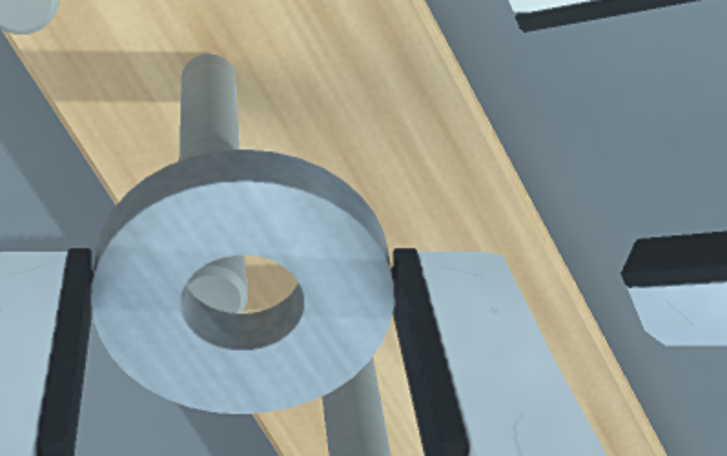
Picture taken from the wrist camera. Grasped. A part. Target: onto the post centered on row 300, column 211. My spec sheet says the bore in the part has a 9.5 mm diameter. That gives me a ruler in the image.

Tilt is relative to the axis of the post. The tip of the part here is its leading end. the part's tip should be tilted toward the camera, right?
no

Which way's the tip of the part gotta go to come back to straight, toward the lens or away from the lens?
Away

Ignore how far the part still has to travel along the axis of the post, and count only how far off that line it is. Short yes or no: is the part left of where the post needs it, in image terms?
No

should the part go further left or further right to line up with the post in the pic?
further left

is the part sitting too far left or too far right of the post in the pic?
too far right

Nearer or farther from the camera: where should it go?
farther
